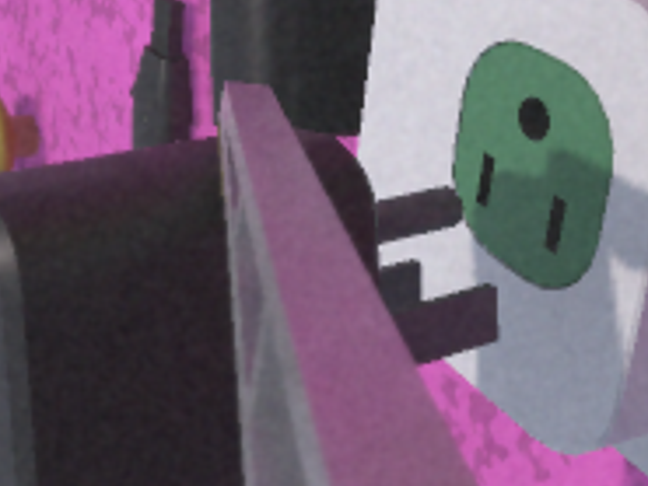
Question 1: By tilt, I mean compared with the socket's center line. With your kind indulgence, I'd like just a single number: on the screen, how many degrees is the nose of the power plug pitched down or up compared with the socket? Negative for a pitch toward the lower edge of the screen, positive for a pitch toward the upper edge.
+2°
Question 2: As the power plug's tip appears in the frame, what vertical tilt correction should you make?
Tip tilted down
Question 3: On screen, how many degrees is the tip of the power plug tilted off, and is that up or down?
2°, up
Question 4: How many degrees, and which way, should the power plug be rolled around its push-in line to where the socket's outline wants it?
15° clockwise.
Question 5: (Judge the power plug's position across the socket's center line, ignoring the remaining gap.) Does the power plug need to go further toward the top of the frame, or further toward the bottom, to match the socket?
Further toward the top
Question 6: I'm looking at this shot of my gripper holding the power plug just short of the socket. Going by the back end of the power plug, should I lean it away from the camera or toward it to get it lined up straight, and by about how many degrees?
Away from the camera, 3°
